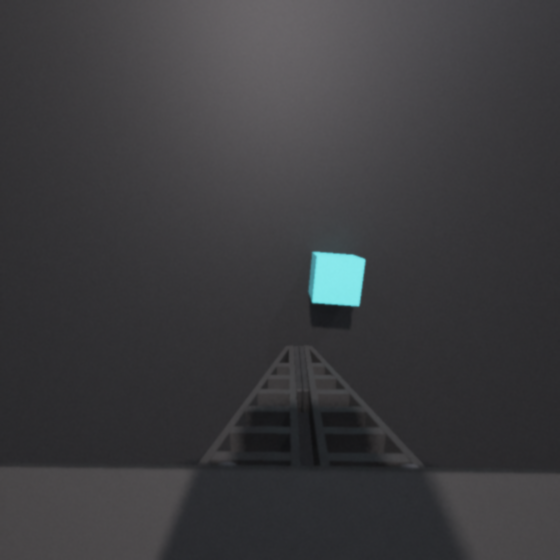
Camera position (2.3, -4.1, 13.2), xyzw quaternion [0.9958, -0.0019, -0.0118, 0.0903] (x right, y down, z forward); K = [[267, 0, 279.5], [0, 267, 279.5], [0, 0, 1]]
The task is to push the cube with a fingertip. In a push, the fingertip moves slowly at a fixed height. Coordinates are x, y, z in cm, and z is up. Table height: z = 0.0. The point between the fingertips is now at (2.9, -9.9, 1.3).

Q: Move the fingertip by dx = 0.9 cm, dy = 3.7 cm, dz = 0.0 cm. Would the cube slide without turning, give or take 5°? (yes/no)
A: no
